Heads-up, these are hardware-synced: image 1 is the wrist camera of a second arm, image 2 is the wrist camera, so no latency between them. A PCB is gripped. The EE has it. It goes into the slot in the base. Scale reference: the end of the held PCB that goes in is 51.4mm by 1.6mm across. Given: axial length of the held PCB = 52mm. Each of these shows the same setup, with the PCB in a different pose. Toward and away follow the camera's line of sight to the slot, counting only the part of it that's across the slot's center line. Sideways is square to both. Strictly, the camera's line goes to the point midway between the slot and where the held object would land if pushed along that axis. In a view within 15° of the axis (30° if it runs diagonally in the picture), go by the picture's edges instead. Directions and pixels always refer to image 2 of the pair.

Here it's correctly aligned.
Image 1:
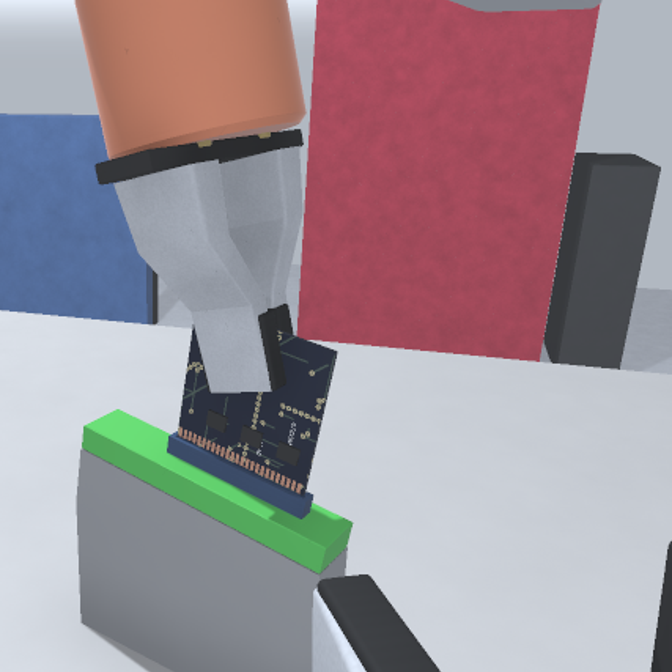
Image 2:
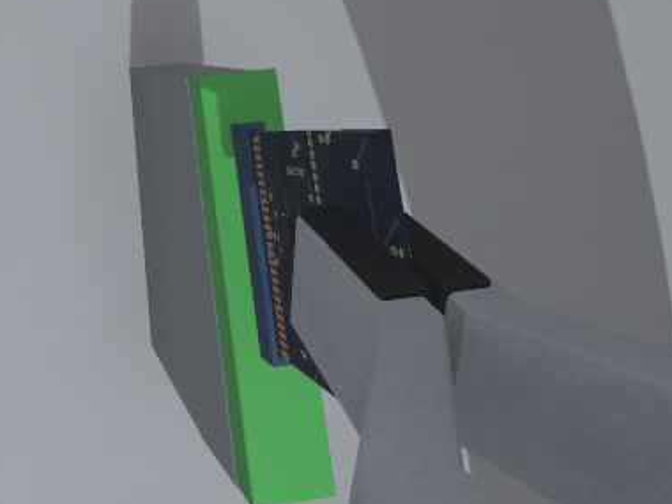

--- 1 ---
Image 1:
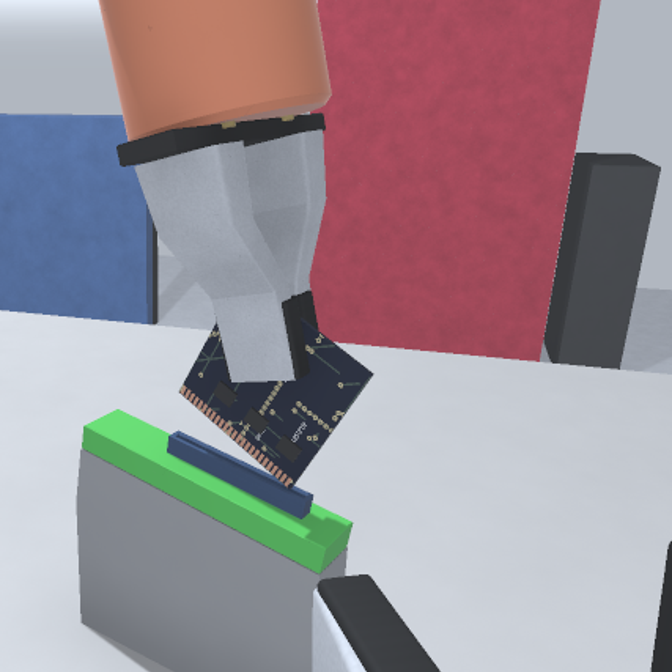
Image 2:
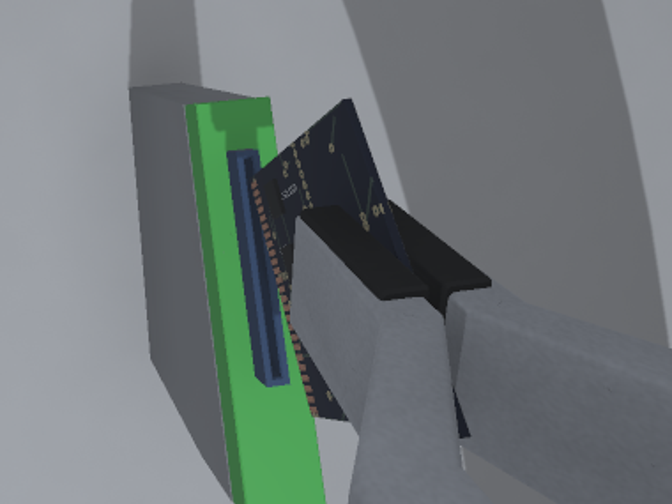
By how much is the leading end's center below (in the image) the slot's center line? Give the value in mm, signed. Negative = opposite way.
2.8
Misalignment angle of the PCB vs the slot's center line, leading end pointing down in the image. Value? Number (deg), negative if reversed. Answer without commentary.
16
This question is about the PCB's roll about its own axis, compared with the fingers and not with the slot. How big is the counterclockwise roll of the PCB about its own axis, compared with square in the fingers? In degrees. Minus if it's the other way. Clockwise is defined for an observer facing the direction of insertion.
0
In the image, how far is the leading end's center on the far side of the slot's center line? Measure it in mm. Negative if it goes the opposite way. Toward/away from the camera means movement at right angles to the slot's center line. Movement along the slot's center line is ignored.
2.0
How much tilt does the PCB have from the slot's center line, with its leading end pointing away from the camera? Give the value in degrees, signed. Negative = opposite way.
11
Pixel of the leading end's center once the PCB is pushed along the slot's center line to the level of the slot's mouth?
(265, 280)

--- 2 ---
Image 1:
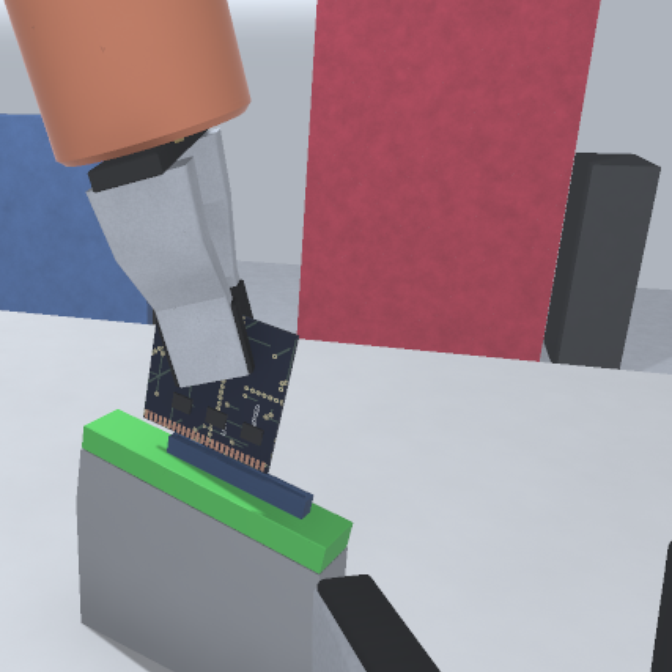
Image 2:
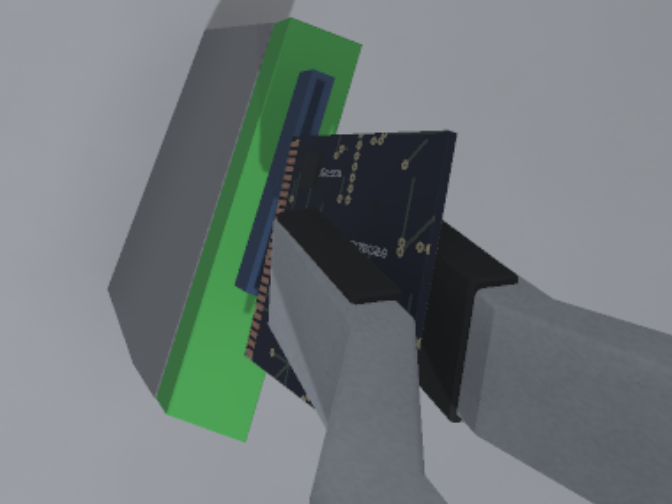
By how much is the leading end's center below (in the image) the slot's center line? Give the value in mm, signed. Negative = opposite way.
15.1
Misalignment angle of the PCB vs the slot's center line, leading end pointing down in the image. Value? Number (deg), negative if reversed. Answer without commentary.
1
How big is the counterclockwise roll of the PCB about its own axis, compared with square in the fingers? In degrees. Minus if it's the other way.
-22
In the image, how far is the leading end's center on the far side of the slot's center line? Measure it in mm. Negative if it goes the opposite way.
-2.1
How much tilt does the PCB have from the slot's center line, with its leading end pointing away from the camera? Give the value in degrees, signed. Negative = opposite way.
-1
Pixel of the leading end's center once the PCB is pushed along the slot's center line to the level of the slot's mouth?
(270, 242)

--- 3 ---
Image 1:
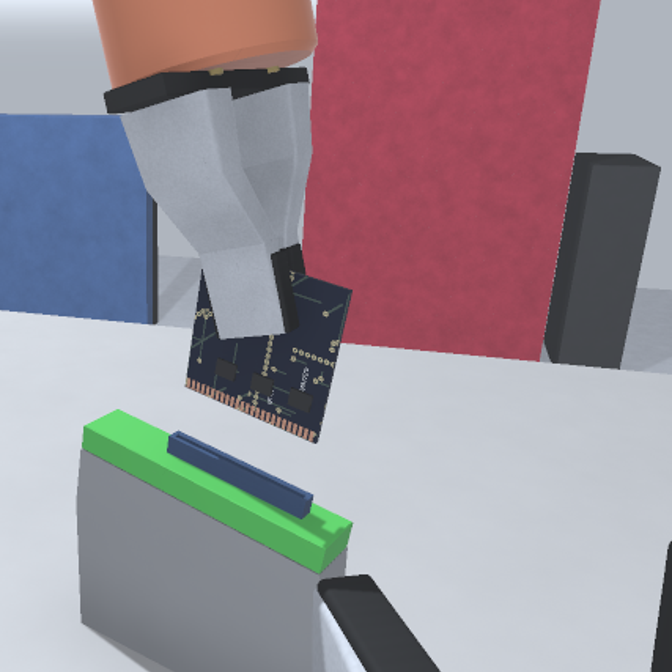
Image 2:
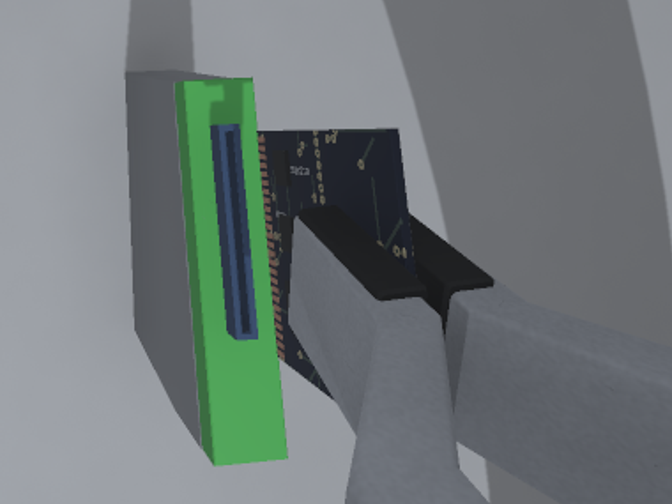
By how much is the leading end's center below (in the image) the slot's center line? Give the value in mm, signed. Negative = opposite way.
-0.1
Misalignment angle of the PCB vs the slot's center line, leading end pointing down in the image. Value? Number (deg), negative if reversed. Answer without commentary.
0
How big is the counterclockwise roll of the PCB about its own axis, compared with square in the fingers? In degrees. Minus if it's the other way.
-3
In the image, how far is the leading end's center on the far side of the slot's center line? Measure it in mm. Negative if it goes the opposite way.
-0.2
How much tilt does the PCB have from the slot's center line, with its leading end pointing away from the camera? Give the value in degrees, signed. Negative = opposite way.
0
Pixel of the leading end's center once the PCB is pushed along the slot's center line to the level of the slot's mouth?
(237, 229)

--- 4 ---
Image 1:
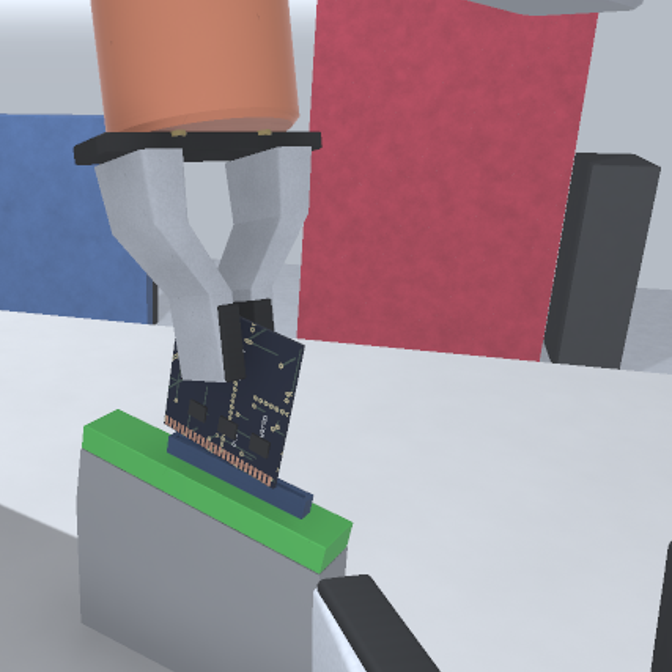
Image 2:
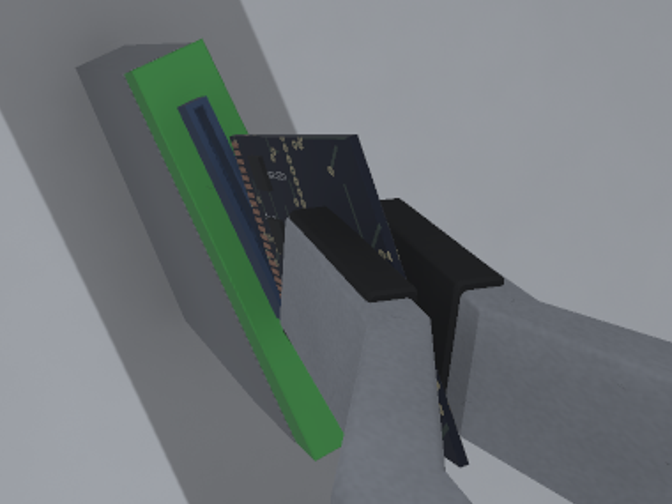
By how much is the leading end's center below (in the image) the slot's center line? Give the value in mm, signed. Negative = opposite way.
5.9
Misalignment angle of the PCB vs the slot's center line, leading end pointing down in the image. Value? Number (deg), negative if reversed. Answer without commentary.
0
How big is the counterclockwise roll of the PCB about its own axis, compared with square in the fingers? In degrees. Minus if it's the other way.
11
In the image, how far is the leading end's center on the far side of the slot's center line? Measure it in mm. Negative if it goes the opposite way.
6.3
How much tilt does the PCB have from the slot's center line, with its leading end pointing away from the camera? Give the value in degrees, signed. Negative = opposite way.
0
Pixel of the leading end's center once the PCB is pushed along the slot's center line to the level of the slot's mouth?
(265, 241)
